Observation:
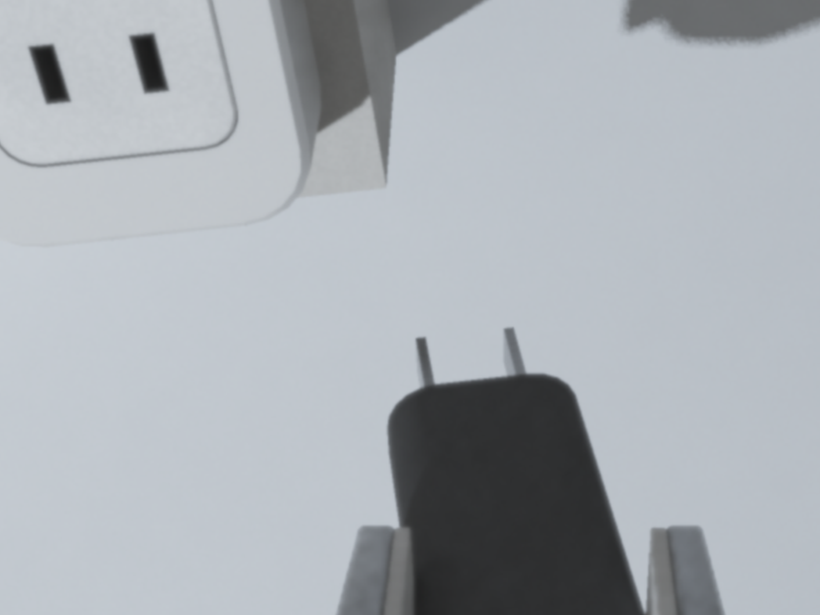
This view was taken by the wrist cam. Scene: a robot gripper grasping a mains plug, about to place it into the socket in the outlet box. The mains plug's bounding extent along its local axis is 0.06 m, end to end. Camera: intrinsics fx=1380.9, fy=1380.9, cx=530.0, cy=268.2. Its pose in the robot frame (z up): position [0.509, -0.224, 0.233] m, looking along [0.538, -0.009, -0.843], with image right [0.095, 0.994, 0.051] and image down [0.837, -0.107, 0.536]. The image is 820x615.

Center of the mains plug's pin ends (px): [464, 347]
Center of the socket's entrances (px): [99, 69]
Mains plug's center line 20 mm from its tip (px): [486, 442]
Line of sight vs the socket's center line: 28°
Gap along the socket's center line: 1.2 mm
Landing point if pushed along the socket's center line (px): [464, 342]
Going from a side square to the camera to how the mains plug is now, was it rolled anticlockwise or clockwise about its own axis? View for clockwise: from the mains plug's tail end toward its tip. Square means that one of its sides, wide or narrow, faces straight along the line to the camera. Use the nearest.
Clockwise
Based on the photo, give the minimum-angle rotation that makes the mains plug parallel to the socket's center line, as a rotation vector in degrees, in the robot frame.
[7, -5, 0]
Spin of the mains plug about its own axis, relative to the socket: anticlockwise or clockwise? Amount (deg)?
5° clockwise
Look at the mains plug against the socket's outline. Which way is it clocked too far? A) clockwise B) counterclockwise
A
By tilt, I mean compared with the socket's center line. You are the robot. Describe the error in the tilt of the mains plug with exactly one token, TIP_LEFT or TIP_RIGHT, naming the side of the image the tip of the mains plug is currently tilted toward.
TIP_LEFT
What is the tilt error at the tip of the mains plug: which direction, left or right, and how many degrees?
Left, 8°
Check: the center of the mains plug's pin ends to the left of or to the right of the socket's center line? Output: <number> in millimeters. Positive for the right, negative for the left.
54.5
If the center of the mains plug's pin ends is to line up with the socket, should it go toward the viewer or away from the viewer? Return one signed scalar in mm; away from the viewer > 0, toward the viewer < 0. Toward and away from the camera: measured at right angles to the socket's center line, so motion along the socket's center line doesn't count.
-31.8
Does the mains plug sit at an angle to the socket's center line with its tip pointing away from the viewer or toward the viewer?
Toward
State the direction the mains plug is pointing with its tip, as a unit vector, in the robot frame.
[-0.08, -0.12, -0.99]
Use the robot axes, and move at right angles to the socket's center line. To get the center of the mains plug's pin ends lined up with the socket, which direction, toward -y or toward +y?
-y
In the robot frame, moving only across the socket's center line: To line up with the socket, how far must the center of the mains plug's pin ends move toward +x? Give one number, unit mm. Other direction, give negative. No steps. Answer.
-48.3
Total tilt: 9°
